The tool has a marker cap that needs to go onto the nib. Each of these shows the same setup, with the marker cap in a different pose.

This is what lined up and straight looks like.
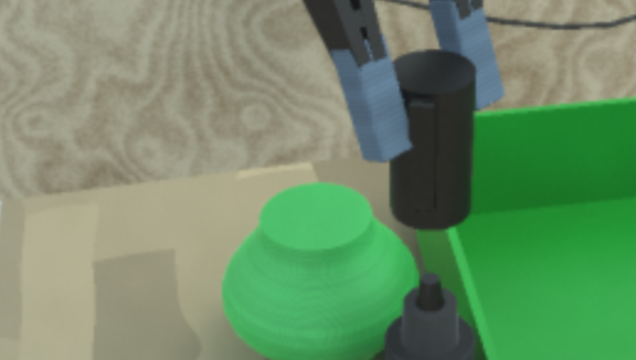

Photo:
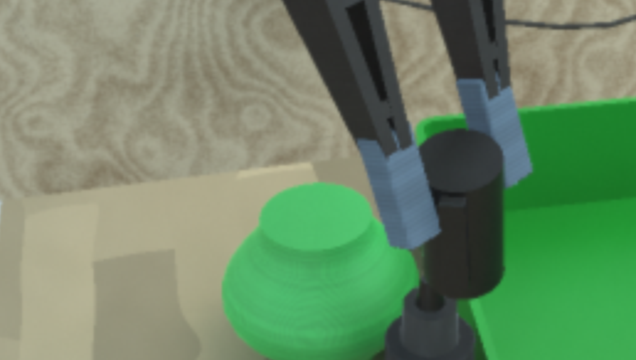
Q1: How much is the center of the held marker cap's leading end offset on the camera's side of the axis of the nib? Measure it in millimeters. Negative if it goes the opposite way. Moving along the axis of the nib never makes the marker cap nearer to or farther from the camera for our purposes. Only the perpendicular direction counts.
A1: 7.1
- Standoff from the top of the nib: 8.8 mm

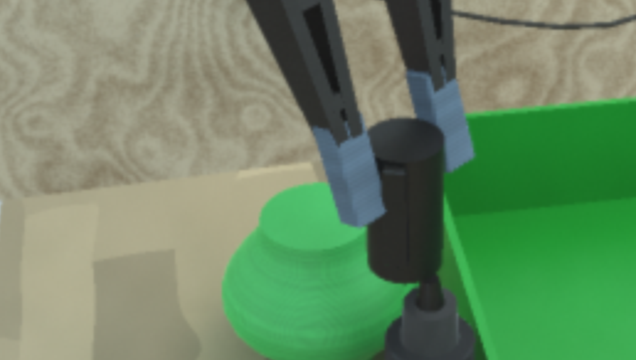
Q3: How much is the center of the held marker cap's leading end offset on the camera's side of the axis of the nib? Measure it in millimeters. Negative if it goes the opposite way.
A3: -6.3
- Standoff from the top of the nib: 0.2 mm

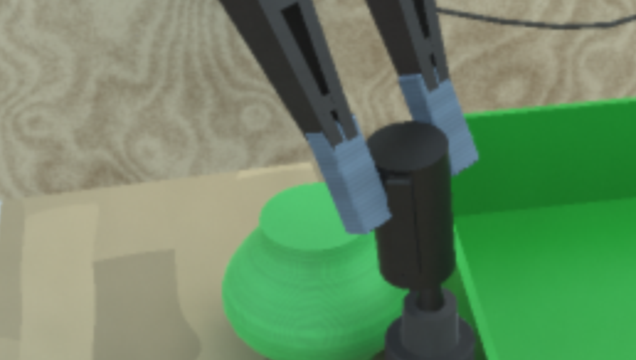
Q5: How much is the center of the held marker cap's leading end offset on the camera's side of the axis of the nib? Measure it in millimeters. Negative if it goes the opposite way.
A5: -1.2
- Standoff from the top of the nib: 2.9 mm
